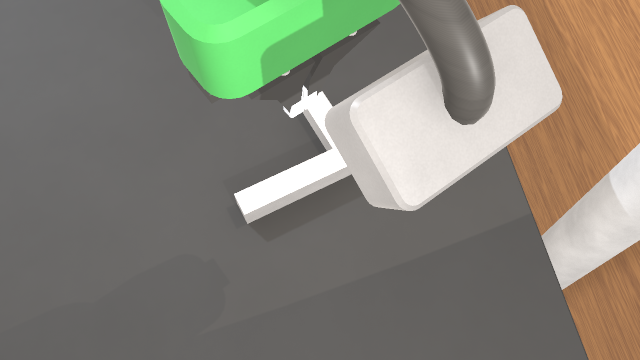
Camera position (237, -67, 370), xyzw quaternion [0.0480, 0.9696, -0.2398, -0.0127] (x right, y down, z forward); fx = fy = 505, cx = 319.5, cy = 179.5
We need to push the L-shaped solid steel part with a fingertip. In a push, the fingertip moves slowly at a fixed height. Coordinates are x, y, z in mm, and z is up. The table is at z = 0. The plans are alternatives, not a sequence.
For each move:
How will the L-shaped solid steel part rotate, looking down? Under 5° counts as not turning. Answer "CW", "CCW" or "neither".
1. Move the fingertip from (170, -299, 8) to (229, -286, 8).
CCW
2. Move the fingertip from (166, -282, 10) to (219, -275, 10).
neither
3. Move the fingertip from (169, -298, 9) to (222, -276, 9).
neither
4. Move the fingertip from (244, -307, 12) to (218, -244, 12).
CCW
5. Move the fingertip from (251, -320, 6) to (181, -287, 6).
CW
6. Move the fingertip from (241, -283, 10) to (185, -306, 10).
CW
